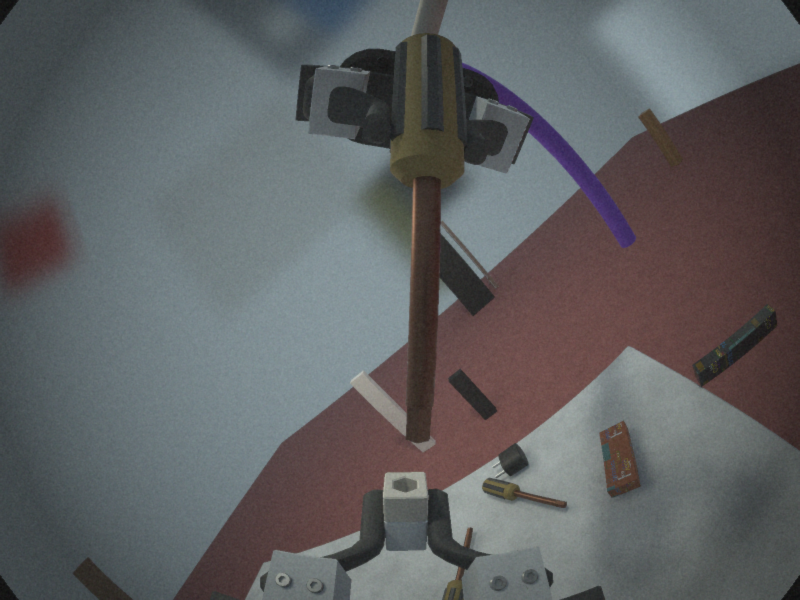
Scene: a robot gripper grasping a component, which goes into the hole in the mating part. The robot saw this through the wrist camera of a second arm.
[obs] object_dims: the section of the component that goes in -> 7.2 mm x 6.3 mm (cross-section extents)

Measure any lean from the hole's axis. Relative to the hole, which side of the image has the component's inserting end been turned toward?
Left

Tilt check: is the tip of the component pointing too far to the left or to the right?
left

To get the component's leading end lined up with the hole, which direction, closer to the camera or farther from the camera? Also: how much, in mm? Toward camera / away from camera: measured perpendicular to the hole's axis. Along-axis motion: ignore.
2.1 mm farther
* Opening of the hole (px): [405, 483]
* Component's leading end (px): [417, 438]
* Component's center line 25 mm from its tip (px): [422, 347]
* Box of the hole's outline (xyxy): [393, 476, 417, 491]
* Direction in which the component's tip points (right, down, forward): [-0.03, 1.00, 0.01]
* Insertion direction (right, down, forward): [0.02, 1.00, 0.01]
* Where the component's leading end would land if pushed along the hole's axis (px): [417, 487]
